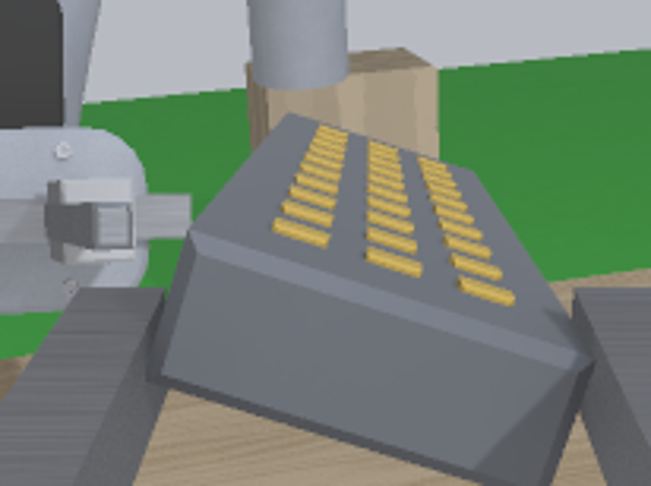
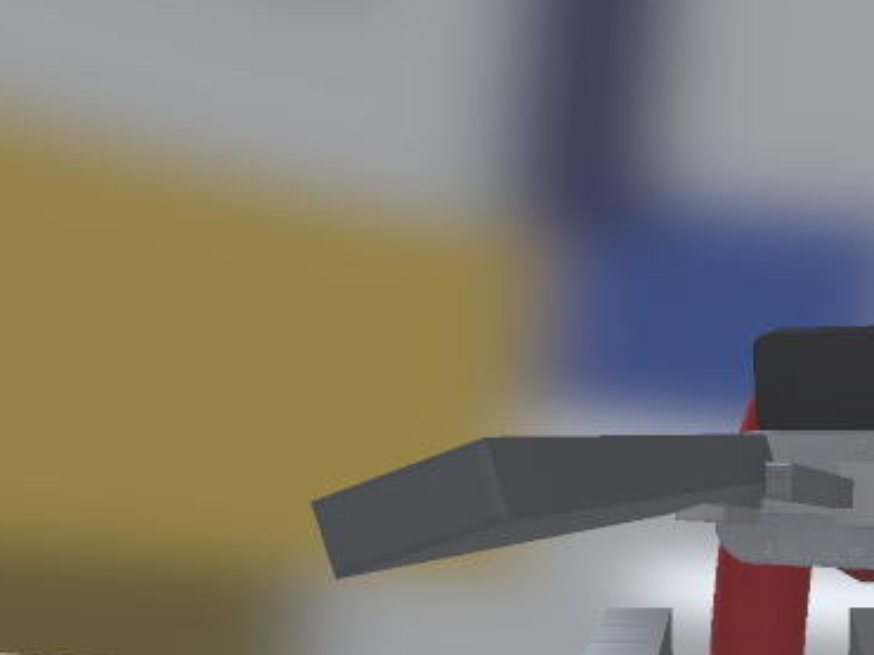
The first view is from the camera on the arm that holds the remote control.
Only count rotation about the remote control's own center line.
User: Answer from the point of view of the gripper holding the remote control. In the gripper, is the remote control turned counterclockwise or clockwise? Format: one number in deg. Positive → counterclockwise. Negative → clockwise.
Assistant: -18
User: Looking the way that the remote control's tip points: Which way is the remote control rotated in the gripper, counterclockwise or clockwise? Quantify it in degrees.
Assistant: Clockwise, 18 deg
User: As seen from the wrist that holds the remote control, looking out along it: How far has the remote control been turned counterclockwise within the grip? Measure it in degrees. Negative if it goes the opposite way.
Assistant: -18
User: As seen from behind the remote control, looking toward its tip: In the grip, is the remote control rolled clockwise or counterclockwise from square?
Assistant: Clockwise
